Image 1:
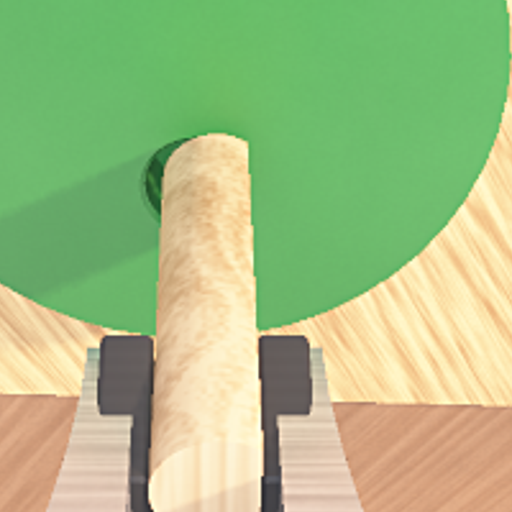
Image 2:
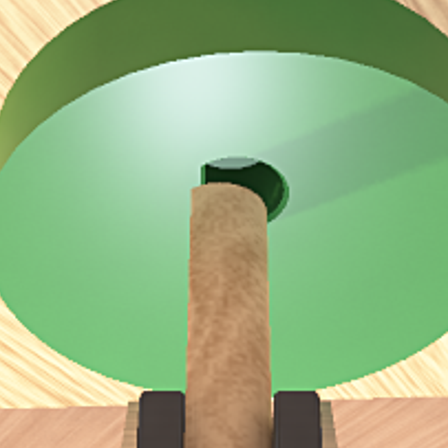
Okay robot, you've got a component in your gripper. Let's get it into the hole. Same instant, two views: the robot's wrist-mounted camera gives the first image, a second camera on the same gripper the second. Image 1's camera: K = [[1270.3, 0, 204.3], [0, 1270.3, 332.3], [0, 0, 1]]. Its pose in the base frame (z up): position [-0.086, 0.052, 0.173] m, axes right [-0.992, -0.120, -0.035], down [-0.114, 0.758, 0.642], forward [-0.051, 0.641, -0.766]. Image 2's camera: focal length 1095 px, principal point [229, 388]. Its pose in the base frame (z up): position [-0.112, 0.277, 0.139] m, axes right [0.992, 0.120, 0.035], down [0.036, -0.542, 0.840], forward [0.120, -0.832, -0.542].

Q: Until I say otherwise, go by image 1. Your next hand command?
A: Move the component 2.4 mm to the left and 2.7 mm away from the viewer. Then slide it straight in.
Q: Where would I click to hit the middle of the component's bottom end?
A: [216, 180]
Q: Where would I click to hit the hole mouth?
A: [198, 188]
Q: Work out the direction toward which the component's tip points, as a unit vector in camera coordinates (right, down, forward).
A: [0.00, -0.64, 0.77]
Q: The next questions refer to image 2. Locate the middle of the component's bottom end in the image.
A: [219, 215]
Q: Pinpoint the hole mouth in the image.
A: [235, 195]
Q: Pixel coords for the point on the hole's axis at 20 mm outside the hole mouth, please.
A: [240, 297]
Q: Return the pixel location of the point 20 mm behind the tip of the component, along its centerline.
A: [218, 318]
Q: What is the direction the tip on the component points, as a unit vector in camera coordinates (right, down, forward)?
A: [0.00, -0.84, 0.54]
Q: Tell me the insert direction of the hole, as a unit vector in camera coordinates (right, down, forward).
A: [-0.03, -0.84, 0.54]
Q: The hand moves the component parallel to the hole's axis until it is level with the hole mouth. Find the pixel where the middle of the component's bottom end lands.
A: [219, 207]
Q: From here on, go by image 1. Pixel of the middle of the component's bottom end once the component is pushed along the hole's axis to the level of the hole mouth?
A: [216, 173]
